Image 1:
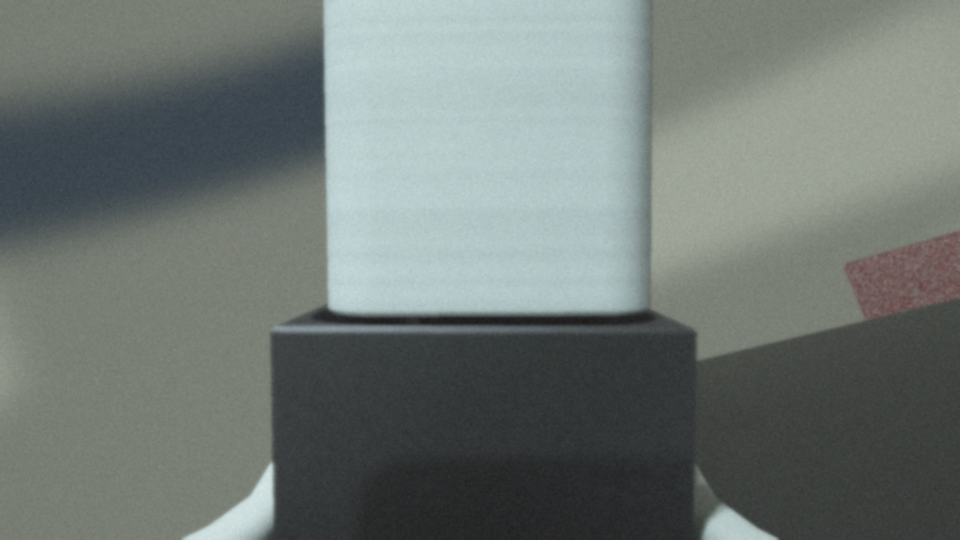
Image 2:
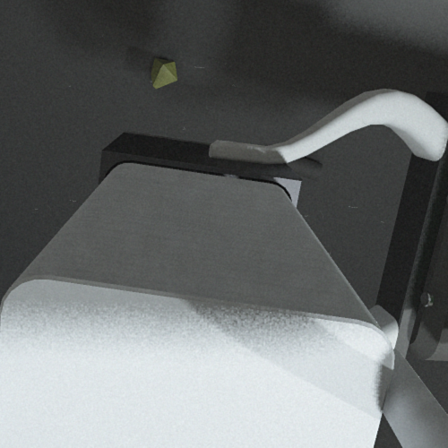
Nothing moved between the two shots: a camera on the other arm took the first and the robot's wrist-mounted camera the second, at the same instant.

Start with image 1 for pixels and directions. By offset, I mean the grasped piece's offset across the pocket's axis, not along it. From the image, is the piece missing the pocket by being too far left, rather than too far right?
No

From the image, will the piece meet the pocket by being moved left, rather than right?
Yes
